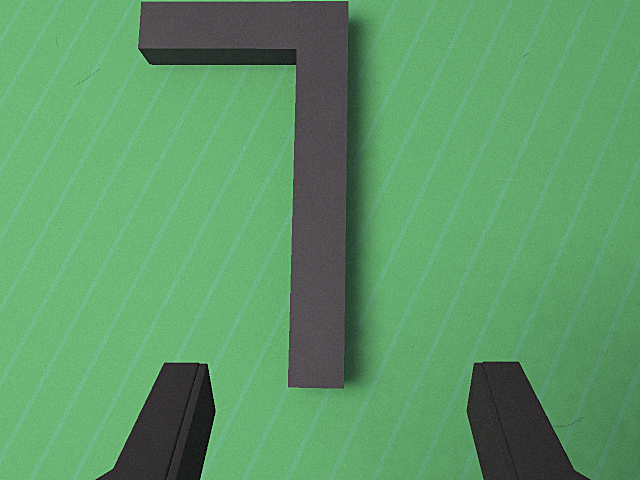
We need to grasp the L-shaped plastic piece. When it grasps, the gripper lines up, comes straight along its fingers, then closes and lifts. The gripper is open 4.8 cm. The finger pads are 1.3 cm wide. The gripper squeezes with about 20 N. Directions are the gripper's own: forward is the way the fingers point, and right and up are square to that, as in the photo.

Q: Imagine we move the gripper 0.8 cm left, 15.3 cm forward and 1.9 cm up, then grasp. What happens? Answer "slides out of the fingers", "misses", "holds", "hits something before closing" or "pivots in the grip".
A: misses
